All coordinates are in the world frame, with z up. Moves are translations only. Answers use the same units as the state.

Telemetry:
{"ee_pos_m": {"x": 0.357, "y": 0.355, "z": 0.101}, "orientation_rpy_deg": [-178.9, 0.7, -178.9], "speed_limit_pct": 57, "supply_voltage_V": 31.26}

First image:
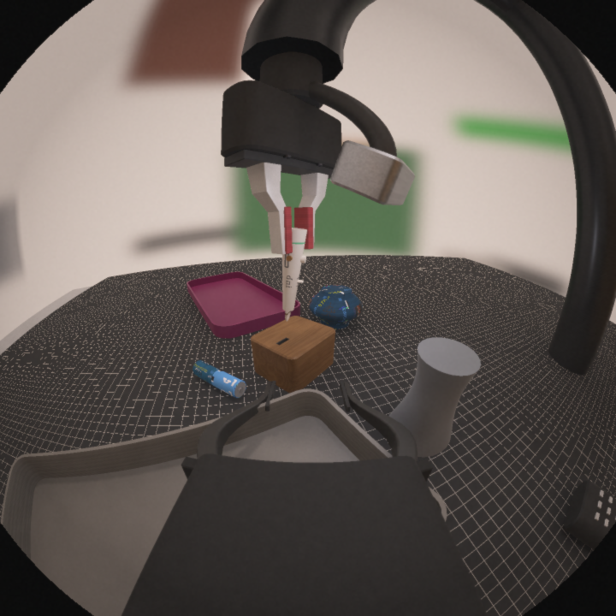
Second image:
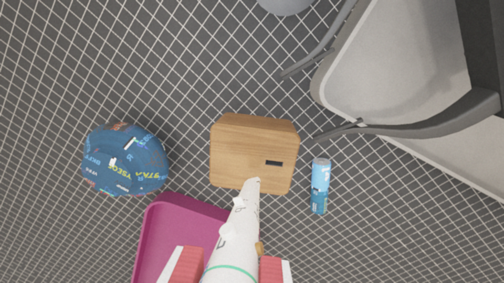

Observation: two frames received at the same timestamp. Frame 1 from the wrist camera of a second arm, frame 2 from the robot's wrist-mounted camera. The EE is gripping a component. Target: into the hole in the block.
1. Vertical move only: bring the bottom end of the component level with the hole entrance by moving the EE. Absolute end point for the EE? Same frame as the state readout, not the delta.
{"x": 0.357, "y": 0.355, "z": 0.089}
